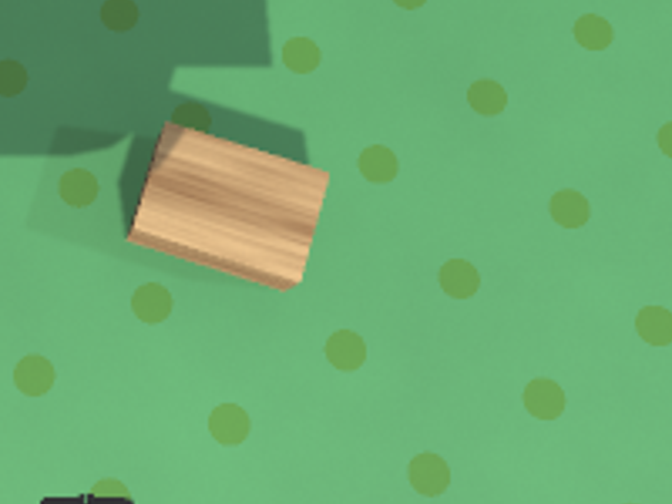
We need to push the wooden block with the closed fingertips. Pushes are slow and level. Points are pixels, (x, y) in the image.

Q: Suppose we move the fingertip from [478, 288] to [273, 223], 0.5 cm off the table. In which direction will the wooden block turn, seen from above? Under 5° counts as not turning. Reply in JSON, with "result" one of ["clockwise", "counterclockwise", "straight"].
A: {"result": "straight"}
